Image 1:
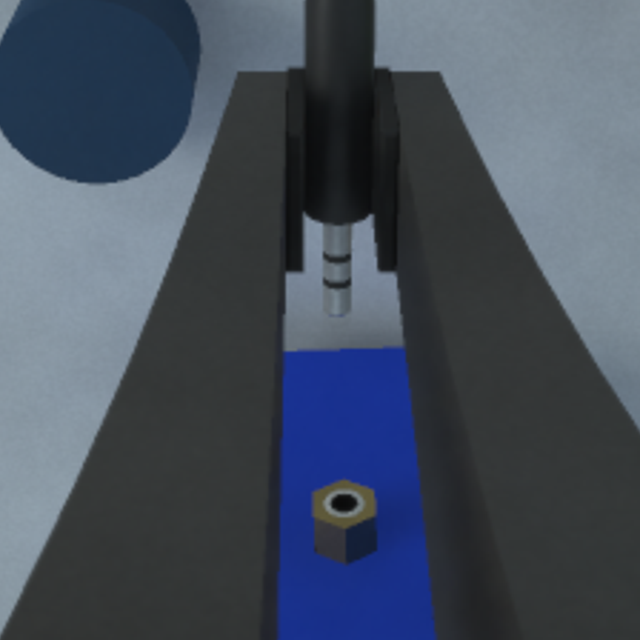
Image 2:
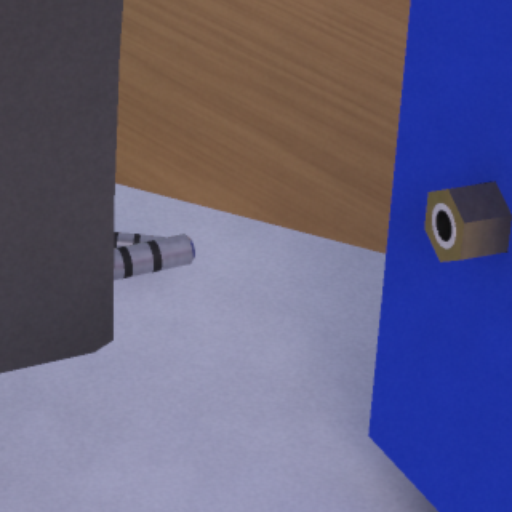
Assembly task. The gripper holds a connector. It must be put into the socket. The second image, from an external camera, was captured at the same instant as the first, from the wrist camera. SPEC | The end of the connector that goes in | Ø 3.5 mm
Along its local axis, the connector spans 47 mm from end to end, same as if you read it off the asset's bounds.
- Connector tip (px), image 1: [336, 312]
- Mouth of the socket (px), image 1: [344, 503]
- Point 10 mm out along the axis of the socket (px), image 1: [342, 445]
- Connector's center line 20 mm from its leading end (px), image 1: [338, 164]
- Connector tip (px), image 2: [191, 248]
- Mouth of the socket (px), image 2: [444, 225]
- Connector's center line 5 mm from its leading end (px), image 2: [149, 256]
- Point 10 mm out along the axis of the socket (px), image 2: [368, 238]
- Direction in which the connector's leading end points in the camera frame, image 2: [0.94, -0.17, 0.28]
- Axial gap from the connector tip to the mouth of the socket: 32.9 mm
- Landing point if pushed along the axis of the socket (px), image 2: [446, 206]
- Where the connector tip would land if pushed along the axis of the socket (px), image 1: [344, 516]
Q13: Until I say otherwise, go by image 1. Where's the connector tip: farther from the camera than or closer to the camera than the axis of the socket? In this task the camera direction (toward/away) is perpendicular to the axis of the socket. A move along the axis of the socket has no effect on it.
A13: Closer
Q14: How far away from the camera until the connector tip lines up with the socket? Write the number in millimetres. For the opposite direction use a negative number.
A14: 2.6
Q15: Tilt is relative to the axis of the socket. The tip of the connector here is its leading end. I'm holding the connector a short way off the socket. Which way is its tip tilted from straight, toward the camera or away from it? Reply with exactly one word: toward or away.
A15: toward
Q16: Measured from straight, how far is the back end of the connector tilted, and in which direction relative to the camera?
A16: 4°, away from the camera
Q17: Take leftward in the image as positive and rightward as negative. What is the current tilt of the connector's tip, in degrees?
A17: 2°
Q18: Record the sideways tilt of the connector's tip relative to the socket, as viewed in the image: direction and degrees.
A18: Left, 2°
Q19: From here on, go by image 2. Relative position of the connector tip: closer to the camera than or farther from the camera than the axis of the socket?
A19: Closer
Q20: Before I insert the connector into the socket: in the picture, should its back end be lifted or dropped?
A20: Lifted
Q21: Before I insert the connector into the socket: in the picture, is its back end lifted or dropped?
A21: Dropped
